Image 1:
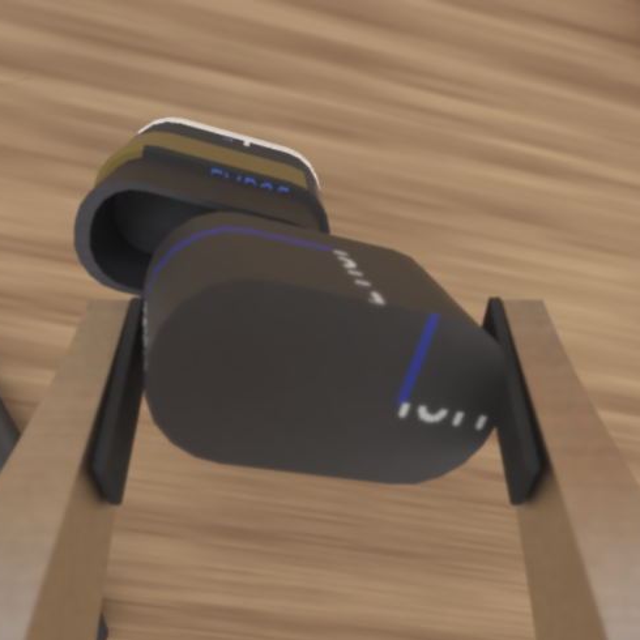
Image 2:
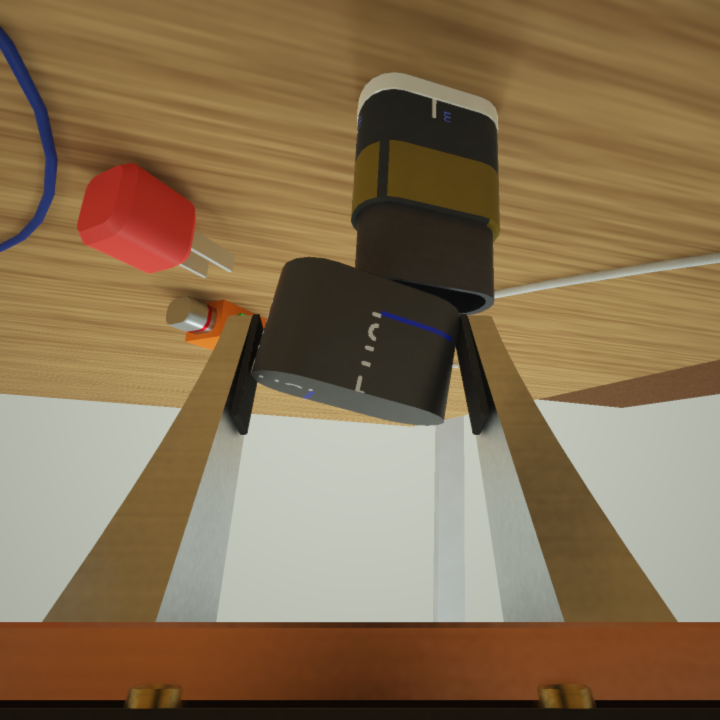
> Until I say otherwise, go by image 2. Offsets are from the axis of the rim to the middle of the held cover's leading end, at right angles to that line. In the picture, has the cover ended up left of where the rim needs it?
Yes
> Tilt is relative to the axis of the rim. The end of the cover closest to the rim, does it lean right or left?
It leans right.
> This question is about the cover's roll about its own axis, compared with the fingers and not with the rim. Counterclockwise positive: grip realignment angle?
+17°
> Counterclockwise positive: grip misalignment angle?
-17°
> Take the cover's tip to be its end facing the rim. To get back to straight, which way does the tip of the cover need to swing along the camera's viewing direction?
Toward the camera
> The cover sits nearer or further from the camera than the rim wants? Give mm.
Nearer, 6.0 mm.
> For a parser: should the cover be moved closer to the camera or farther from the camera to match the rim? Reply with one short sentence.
It should be moved farther from the camera.
